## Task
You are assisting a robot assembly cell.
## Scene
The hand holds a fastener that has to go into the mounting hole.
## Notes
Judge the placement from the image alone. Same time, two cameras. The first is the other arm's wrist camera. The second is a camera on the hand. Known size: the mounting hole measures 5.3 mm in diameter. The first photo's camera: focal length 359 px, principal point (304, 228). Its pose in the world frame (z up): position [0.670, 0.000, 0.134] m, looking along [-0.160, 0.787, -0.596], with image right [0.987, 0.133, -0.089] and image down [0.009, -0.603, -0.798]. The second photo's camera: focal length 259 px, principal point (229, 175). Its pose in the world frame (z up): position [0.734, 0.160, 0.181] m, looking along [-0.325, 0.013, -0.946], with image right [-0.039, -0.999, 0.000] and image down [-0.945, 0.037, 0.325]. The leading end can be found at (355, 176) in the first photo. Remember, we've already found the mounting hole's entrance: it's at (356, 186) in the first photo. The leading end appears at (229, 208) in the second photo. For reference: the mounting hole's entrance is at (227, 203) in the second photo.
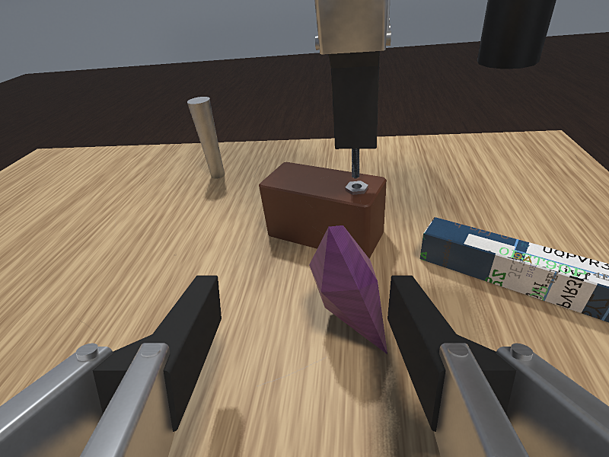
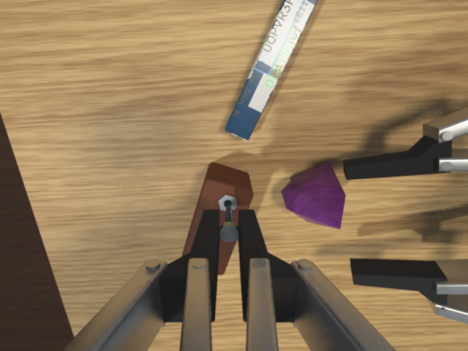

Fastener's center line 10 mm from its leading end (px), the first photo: (355, 158)
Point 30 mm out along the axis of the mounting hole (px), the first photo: (356, 130)
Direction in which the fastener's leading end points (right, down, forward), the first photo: [0.09, 0.80, 0.60]
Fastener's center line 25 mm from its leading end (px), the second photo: (229, 231)
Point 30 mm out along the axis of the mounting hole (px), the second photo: (227, 229)
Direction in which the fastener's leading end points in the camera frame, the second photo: [0.00, -0.33, 0.95]
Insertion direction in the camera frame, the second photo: [0.00, -0.33, 0.95]
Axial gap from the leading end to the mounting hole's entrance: 6 mm
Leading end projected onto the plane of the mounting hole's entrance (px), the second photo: (229, 204)
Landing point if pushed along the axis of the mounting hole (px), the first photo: (355, 186)
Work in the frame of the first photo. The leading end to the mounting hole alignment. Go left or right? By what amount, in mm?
Right, 1 mm
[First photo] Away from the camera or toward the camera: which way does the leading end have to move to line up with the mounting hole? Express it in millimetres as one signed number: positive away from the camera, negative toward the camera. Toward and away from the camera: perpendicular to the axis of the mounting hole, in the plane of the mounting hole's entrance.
1
